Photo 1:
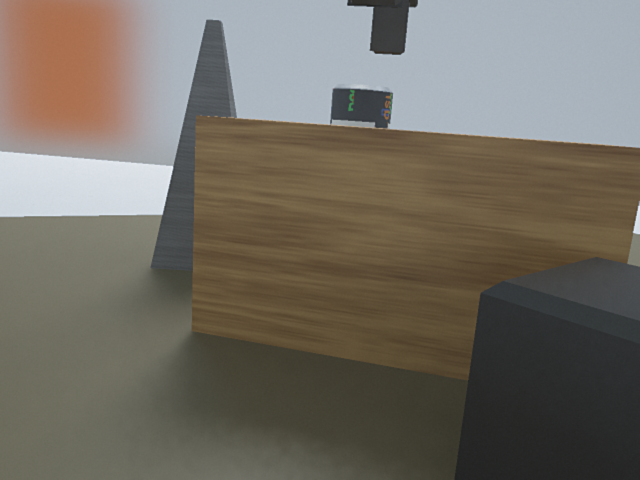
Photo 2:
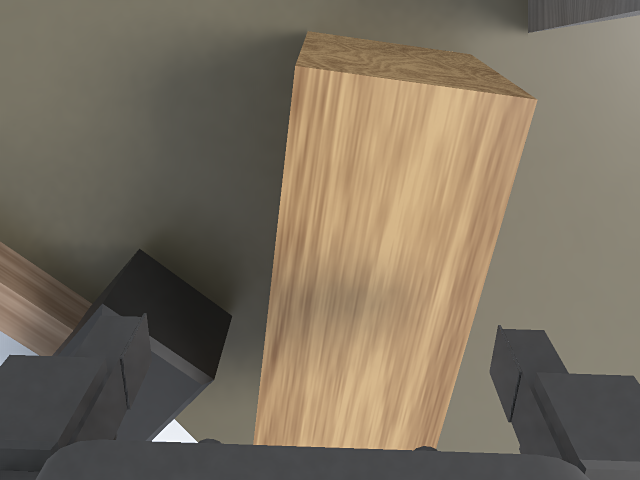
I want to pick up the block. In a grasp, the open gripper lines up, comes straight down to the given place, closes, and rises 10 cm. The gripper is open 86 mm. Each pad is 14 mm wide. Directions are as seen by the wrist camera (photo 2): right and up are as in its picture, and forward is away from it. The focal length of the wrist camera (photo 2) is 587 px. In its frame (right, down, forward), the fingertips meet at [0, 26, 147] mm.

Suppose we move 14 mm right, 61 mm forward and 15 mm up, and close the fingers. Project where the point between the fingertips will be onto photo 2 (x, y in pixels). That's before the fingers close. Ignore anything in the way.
[361, 270]

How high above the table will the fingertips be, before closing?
50 mm

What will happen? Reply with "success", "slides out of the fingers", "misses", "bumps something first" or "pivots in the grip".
success

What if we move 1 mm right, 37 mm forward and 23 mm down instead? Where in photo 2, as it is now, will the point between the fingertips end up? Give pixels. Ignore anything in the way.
[323, 395]
